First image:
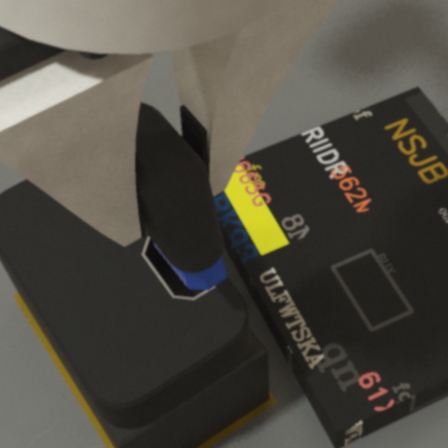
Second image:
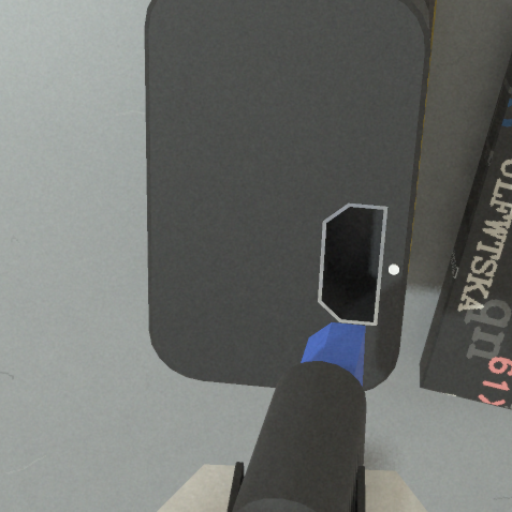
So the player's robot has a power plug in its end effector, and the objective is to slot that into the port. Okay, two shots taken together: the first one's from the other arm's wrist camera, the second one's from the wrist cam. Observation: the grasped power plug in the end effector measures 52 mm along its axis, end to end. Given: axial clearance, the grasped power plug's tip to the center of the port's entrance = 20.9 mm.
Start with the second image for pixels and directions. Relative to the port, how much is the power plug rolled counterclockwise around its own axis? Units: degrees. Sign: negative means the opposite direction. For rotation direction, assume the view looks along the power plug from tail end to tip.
1.8

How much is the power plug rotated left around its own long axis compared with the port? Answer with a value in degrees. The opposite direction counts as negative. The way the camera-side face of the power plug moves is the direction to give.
1.8

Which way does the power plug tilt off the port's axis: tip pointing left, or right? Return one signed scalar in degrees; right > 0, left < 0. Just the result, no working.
3.7

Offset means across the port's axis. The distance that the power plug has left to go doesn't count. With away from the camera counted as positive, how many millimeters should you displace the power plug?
-10.9 mm

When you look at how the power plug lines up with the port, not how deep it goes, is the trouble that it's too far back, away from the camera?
Yes

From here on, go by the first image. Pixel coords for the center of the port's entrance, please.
(174, 265)

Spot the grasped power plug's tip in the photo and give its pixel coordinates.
(186, 257)

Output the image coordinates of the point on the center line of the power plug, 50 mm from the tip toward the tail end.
(149, 142)

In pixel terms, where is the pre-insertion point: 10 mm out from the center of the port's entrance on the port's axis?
(170, 247)

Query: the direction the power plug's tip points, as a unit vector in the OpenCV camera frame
[0.06, 0.47, 0.88]

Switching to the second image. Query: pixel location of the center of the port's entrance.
(351, 264)

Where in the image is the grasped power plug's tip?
(335, 380)

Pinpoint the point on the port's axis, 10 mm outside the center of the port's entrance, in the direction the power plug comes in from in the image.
(347, 291)

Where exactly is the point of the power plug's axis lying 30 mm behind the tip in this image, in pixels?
(304, 502)

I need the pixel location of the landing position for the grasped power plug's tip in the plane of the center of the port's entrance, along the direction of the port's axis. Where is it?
(344, 316)

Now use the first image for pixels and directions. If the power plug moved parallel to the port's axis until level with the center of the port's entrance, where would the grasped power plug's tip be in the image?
(193, 295)
